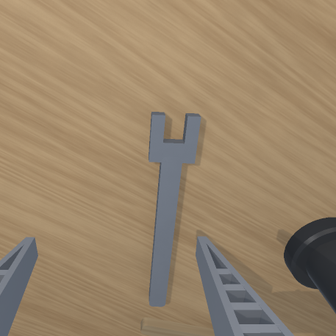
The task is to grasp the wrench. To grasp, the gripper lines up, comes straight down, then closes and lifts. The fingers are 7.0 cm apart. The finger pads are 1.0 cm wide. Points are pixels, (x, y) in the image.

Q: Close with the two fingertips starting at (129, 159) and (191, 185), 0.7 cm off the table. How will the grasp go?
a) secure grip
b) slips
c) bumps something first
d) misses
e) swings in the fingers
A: e
